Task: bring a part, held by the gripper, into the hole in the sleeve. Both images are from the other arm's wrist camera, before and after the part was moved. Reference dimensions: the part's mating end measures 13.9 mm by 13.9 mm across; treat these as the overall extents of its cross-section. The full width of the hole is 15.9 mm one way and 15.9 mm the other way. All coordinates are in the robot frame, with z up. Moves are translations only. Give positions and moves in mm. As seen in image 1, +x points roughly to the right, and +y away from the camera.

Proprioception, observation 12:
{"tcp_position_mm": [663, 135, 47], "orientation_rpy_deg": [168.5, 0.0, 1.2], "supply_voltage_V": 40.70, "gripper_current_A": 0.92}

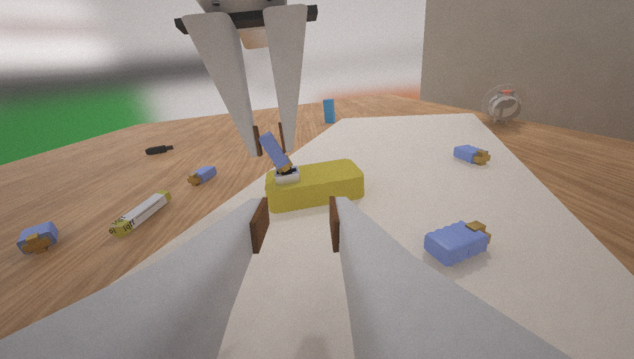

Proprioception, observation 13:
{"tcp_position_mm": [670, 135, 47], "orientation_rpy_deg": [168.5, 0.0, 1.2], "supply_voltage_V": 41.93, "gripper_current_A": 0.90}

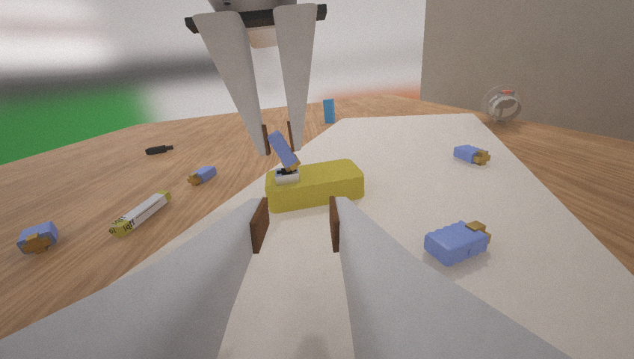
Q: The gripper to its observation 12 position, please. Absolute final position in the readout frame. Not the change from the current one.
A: [663, 135, 47]

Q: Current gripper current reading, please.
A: 0.90 A
